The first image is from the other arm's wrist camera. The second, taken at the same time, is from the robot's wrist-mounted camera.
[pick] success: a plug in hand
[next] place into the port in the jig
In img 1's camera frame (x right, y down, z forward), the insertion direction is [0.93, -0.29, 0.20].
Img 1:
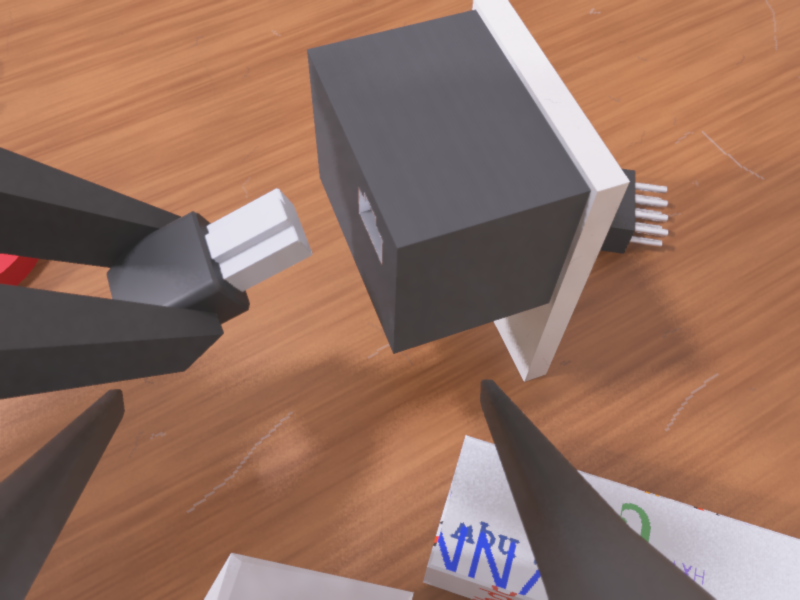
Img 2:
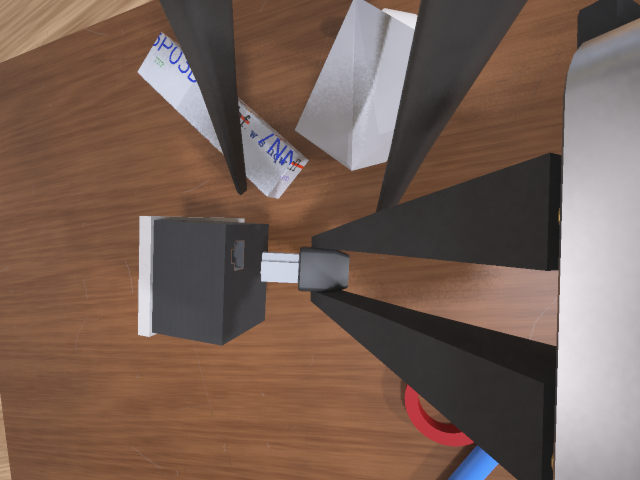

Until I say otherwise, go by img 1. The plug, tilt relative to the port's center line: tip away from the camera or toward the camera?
toward
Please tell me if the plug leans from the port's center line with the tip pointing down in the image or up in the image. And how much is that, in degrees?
12° up
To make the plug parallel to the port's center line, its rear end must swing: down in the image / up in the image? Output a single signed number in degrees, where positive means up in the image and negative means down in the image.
12
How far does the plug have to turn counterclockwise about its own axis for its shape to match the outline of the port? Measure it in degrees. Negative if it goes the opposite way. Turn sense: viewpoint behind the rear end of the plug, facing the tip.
3
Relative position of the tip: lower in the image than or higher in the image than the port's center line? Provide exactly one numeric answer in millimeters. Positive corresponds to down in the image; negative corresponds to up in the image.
-4
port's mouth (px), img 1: (370, 225)
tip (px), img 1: (295, 221)
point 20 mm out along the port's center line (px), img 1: (264, 256)
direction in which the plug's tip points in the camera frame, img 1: [0.89, -0.45, -0.12]
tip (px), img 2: (262, 266)
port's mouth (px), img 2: (239, 255)
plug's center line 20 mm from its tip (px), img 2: (311, 268)
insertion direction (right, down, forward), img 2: [-0.95, -0.07, 0.30]
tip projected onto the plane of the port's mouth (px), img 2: (235, 263)
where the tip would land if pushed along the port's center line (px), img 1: (364, 201)
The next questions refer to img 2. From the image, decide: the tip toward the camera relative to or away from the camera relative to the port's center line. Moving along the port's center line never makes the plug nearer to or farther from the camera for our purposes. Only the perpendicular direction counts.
toward
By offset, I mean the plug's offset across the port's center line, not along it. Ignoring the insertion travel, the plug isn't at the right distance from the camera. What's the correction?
Move it farther from the camera.
